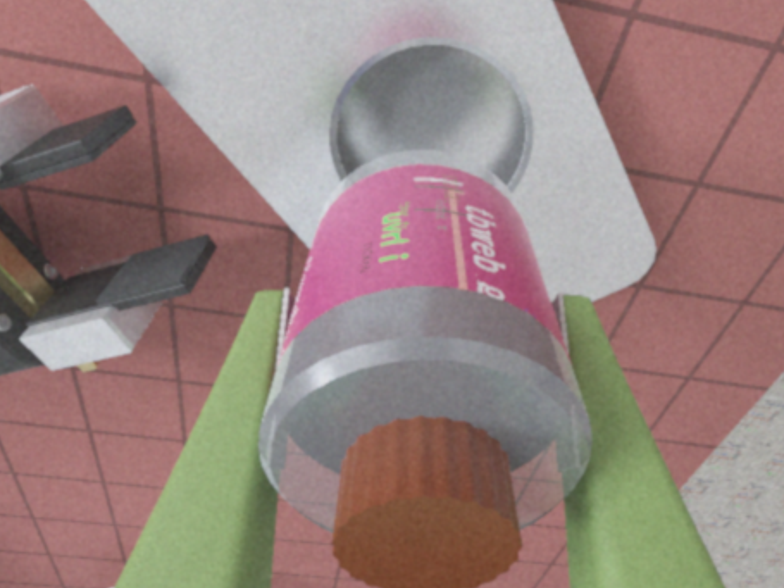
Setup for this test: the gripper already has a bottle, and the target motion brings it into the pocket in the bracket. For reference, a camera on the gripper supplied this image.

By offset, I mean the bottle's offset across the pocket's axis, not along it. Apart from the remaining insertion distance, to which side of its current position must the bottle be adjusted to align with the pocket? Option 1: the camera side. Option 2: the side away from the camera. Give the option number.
1
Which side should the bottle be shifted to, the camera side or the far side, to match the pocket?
The camera side, 8.3 mm.
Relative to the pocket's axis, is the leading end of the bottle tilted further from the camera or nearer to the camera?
further
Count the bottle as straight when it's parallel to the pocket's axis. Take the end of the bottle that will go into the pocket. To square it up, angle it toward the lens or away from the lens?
Toward the lens
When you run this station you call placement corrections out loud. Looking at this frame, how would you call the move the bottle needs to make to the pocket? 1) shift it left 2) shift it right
2
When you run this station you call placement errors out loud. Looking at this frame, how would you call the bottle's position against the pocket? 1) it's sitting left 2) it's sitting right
1
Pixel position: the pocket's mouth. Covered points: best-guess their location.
(431, 145)
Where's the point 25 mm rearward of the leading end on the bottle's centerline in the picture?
(422, 308)
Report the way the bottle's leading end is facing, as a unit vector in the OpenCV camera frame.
[-0.01, -0.59, 0.81]
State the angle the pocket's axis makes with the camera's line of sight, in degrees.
24
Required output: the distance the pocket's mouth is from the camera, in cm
16.2 cm
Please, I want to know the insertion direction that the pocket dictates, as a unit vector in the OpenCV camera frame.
[-0.01, -0.61, 0.79]
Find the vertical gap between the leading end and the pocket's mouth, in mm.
38.2
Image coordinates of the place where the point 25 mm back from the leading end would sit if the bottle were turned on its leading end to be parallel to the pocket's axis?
(422, 311)
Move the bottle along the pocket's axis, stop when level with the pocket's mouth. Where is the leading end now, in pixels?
(419, 172)
